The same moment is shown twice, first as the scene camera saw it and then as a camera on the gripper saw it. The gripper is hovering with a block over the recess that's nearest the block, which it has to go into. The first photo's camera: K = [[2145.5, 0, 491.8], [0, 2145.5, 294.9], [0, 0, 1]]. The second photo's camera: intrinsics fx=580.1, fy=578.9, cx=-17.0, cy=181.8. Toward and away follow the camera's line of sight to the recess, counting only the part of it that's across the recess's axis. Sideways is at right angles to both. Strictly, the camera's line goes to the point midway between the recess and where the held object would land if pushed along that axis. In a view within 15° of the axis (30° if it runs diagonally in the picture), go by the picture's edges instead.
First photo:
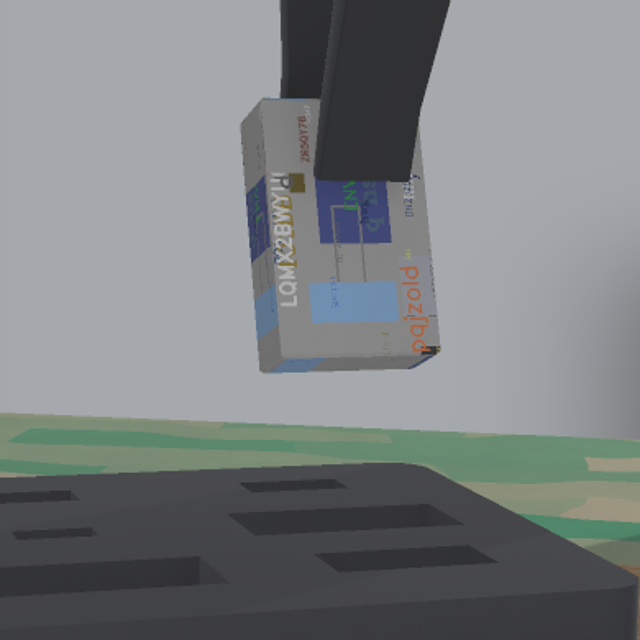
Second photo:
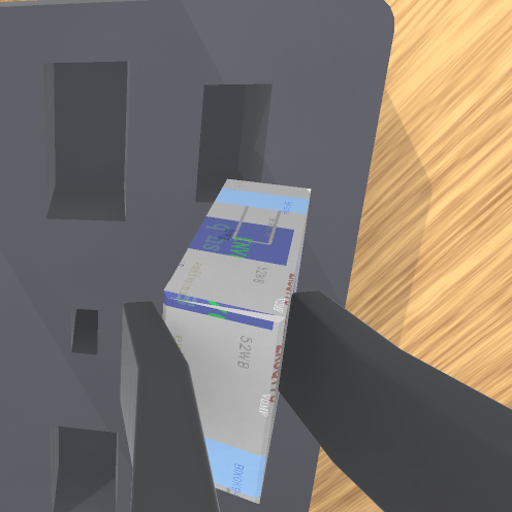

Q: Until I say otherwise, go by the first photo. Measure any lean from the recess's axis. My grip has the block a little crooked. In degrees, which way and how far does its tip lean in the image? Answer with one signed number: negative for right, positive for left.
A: -7°
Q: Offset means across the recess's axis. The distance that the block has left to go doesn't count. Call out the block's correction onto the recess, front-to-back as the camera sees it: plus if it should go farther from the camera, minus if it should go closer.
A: +4 mm
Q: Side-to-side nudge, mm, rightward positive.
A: 13 mm
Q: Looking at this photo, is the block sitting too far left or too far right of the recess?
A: It's sitting too far left.
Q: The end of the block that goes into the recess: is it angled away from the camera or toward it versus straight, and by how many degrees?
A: Toward the camera, 18°
